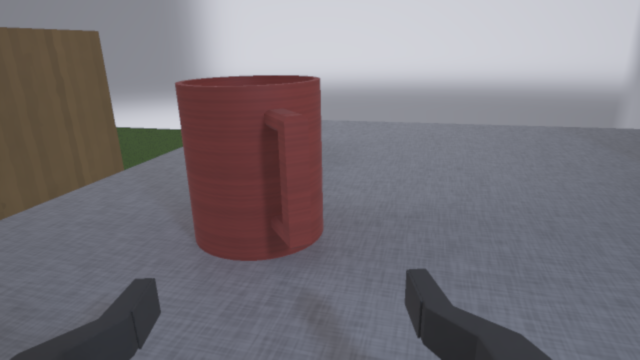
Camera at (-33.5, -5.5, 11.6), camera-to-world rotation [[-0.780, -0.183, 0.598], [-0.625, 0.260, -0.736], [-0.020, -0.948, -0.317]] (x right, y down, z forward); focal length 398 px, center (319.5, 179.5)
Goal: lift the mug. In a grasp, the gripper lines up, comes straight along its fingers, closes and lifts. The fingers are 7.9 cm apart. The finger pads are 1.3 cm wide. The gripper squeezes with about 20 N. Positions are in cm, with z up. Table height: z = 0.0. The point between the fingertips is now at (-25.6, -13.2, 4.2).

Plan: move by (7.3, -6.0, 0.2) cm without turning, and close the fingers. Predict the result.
It's held firmly, and lifts cleanly.
